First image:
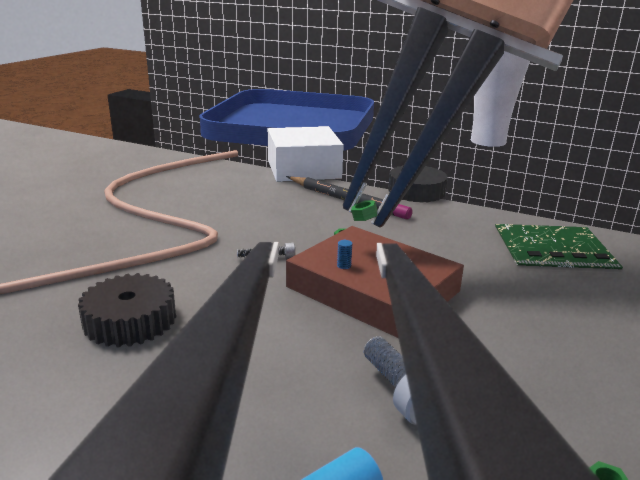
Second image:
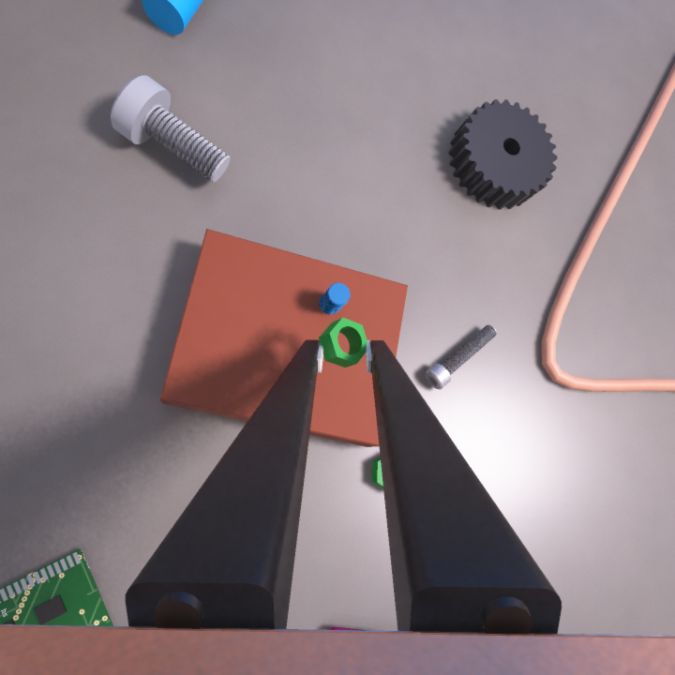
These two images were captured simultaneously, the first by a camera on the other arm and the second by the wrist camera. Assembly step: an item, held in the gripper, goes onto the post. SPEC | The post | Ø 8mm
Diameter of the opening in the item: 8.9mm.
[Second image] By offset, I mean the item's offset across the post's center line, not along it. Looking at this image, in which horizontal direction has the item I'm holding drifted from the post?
To the left.
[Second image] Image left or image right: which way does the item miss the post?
Image left
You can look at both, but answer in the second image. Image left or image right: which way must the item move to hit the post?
Image right
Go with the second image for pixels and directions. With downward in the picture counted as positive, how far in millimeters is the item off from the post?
+20 mm
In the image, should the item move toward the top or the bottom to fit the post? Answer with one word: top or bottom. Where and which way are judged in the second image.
top
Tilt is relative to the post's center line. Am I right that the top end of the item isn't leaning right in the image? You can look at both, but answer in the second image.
No
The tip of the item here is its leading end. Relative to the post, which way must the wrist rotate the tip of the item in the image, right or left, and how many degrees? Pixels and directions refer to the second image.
Right, 18 degrees
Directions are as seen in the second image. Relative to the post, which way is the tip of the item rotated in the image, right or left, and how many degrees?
Left, 18 degrees
